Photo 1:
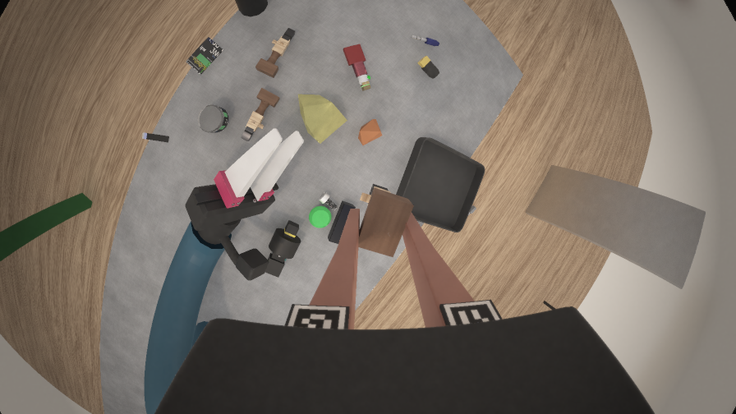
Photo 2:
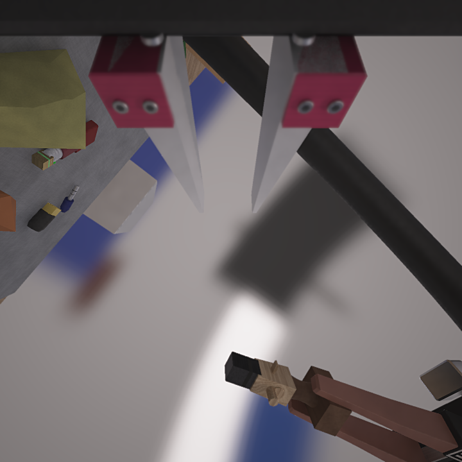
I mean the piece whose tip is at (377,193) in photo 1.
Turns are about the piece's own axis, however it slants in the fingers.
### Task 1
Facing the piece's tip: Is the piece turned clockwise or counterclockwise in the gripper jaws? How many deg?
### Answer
counterclockwise, 18 degrees
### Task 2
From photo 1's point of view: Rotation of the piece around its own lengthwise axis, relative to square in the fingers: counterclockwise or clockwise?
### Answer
clockwise
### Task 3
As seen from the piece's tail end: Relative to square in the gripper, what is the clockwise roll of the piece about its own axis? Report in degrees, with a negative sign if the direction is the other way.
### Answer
18
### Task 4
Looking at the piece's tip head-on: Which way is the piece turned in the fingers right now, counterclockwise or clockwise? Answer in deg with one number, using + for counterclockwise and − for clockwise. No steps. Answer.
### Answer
18
